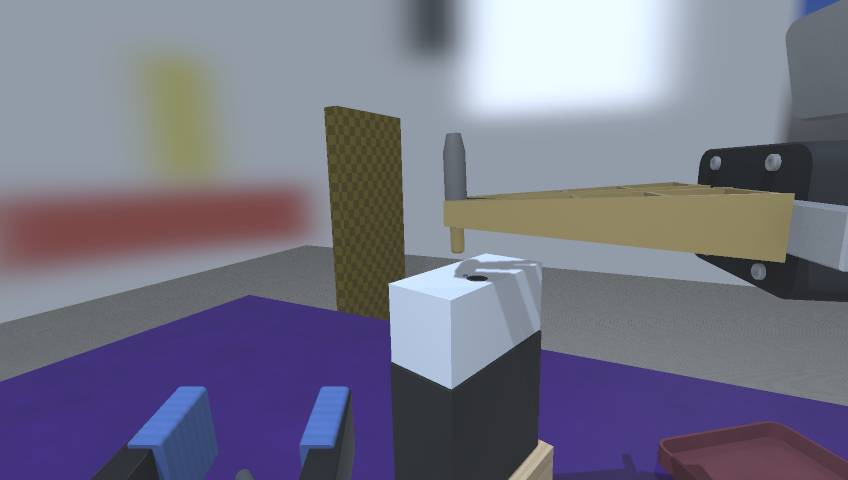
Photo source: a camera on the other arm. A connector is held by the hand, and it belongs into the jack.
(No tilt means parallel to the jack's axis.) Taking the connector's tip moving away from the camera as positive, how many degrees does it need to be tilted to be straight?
4°

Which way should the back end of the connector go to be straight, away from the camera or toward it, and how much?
Toward the camera, 4 degrees.

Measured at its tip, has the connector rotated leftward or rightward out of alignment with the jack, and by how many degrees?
Rightward, 2°

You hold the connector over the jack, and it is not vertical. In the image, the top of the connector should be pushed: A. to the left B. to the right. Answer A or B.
B

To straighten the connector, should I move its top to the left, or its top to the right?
Top to the right

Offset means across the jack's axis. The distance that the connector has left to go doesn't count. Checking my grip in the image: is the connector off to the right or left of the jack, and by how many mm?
Left, 8 mm
